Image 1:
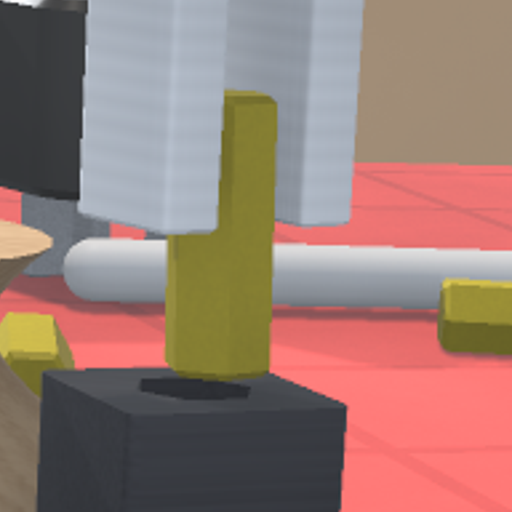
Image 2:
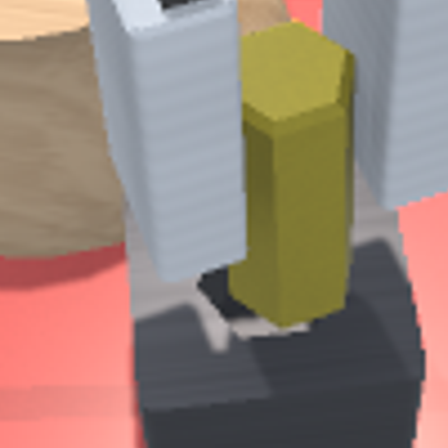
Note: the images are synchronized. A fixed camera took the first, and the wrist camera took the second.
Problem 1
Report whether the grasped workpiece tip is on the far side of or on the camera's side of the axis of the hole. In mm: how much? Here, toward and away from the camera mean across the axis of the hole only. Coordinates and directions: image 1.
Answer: 0.5 mm to the camera's side
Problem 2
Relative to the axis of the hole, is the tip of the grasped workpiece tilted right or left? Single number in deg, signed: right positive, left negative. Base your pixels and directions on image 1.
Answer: 2
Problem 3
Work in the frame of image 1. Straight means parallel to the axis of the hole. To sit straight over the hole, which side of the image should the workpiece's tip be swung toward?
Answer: Left
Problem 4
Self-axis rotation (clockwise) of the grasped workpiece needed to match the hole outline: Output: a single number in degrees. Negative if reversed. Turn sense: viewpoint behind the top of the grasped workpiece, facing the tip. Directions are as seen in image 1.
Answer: 14
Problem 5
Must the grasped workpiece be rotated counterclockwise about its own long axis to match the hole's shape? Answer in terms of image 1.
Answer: no
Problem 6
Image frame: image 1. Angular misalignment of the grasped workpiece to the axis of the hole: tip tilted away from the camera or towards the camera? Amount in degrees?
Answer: 1 degree towards
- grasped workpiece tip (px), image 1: [216, 373]
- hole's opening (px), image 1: [193, 388]
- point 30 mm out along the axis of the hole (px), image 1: [208, 120]
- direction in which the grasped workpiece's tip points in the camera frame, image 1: [-0.05, 0.97, 0.23]
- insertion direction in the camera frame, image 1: [-0.08, 0.96, 0.25]
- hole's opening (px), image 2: [269, 277]
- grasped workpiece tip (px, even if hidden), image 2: [291, 278]
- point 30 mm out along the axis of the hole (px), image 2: [266, 91]
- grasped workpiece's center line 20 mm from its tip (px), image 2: [287, 154]
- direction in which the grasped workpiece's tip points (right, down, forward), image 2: [-0.02, 0.63, 0.78]
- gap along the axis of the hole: 2.0 mm
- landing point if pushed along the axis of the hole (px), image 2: [291, 288]
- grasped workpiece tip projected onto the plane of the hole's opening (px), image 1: [215, 390]
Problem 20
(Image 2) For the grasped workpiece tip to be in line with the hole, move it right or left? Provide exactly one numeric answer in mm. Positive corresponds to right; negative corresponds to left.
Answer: -2.1
